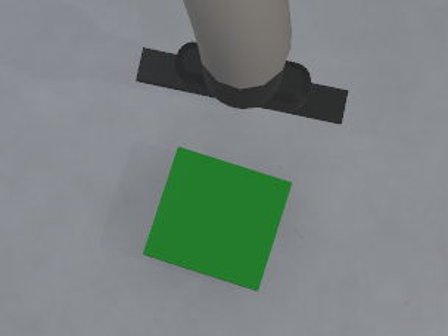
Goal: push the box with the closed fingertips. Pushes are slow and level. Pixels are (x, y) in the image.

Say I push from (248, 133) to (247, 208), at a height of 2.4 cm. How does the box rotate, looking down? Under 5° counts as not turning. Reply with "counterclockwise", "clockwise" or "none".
clockwise
